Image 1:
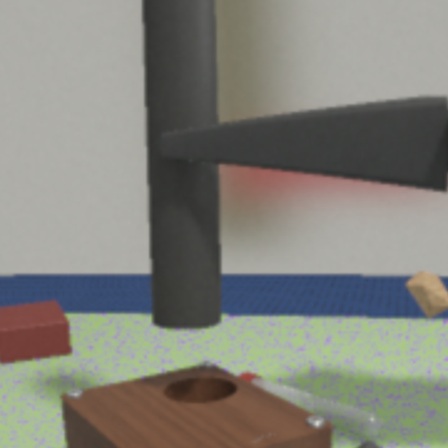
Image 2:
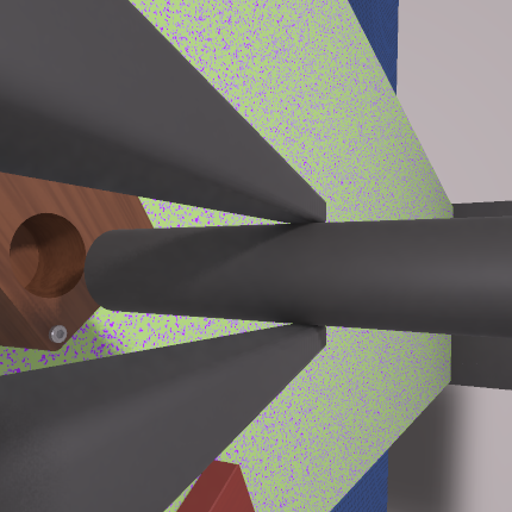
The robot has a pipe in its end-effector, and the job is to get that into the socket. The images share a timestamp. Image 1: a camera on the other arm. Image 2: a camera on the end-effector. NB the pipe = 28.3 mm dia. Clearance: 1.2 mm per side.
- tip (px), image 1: (186, 321)
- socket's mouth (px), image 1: (200, 389)
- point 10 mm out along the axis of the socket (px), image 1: (199, 366)
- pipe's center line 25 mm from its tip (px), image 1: (185, 260)
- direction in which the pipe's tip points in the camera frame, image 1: [0.03, 0.96, 0.28]
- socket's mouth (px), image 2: (50, 255)
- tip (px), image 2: (118, 270)
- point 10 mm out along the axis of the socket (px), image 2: (70, 255)
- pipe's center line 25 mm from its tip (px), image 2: (175, 271)
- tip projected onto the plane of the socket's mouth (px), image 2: (62, 270)
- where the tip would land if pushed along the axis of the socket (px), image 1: (190, 385)

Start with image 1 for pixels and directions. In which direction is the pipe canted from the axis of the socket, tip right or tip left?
left

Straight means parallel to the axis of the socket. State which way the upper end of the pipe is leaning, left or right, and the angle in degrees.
Right, 2 degrees

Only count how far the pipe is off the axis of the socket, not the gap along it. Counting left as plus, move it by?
-3.8 mm

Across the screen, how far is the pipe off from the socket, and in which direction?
3.8 mm to the left

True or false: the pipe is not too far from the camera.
False

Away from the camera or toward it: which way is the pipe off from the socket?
away

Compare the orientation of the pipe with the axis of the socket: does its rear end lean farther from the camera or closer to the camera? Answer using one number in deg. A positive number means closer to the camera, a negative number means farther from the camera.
0

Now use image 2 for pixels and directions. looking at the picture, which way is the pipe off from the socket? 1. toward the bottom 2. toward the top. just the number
1

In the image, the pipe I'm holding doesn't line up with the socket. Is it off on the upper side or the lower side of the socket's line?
lower

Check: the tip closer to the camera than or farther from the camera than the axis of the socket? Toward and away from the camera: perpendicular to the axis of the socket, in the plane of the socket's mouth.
farther

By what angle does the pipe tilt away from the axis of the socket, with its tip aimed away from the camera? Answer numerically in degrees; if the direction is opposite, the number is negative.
2
